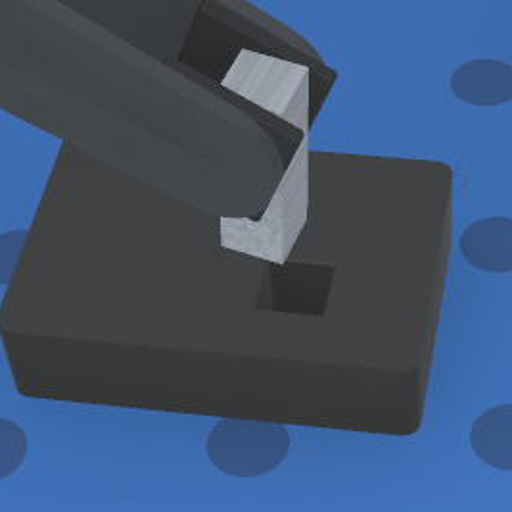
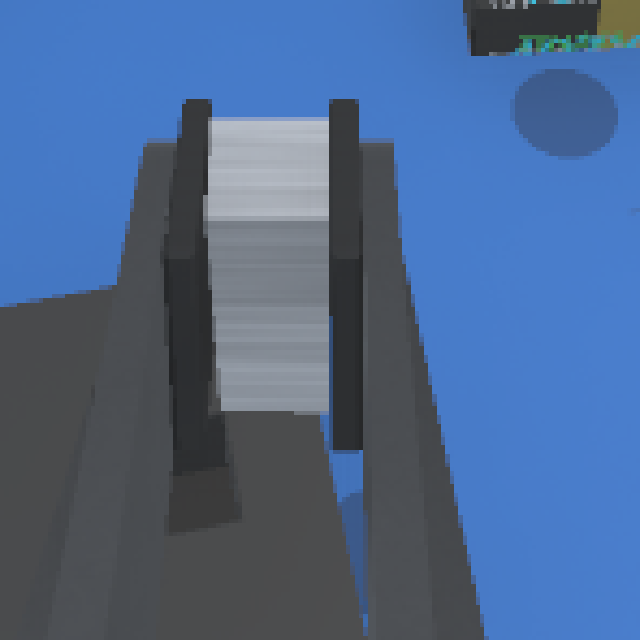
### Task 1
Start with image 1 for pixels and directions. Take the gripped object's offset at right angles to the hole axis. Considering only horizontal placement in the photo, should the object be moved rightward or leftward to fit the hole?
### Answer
It should be moved rightward.
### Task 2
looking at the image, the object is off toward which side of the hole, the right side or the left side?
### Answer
the left side
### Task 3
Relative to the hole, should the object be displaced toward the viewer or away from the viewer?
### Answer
Away from the viewer
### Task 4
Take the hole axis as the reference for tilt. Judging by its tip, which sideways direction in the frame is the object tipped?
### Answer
Left
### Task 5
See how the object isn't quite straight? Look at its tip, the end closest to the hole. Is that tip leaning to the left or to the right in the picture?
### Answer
Left
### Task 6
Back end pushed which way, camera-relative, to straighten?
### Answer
Away from the camera.
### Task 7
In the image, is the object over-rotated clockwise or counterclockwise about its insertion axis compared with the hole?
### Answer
clockwise
